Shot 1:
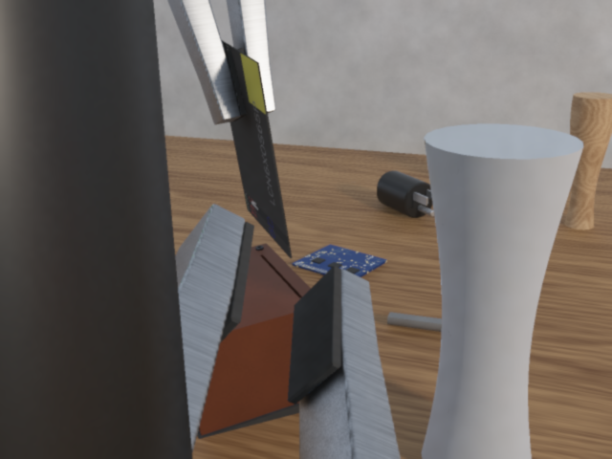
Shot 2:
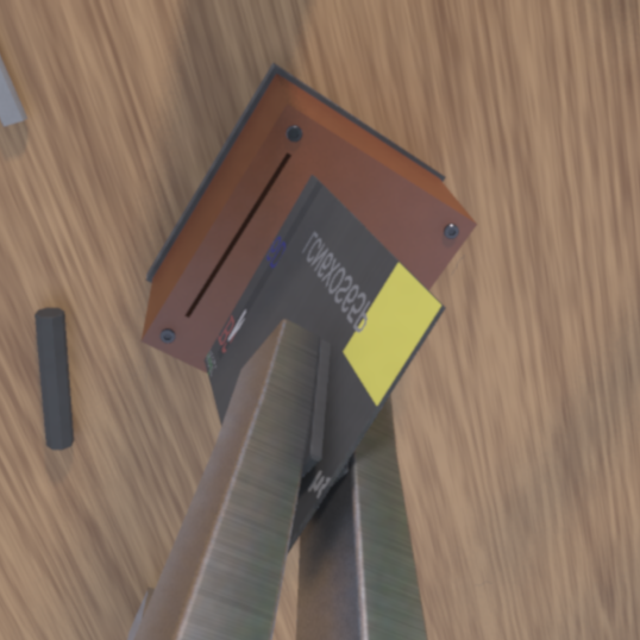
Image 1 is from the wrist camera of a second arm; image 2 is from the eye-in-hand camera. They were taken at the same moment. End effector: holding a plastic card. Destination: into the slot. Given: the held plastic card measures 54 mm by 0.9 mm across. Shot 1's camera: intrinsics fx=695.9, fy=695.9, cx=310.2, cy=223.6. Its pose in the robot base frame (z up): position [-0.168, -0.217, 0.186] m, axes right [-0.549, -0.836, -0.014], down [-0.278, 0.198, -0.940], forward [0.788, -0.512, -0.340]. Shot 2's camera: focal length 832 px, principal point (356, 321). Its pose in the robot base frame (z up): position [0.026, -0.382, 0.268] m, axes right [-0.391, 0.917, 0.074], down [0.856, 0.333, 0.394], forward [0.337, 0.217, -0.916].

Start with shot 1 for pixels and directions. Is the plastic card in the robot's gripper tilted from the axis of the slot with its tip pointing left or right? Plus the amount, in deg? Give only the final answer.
right, 3 degrees
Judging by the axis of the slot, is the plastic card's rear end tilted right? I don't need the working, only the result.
no
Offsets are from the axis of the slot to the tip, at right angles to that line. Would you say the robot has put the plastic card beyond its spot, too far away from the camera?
No
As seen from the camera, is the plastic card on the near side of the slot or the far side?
near
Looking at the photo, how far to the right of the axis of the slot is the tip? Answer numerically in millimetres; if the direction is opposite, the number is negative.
-2.9
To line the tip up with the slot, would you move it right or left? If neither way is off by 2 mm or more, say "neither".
right
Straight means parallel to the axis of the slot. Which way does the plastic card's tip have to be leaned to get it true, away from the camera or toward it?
Toward
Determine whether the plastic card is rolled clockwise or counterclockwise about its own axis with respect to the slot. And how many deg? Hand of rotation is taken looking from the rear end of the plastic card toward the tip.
counterclockwise, 1 degree
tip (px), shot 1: (268, 232)
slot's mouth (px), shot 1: (279, 274)
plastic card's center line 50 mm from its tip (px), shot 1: (249, 131)
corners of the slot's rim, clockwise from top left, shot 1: (260, 255), (263, 255), (302, 296), (299, 297)
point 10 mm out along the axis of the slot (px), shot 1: (277, 255)
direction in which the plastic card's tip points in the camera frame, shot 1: [0.13, 0.86, 0.49]
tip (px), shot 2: (257, 270)
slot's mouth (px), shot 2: (236, 238)
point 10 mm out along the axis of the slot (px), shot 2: (237, 251)
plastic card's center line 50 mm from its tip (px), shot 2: (301, 355)
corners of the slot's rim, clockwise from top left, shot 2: (285, 154), (290, 157), (190, 315), (185, 313)
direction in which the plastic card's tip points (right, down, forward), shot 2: [-0.27, -0.38, 0.88]
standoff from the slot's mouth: 23.9 mm
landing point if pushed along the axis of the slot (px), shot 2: (254, 236)
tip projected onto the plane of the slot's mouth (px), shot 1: (274, 279)
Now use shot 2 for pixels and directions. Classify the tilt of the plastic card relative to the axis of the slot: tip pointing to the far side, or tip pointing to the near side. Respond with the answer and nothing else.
far side
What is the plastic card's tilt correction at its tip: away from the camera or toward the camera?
The tip needs 2° toward the camera.
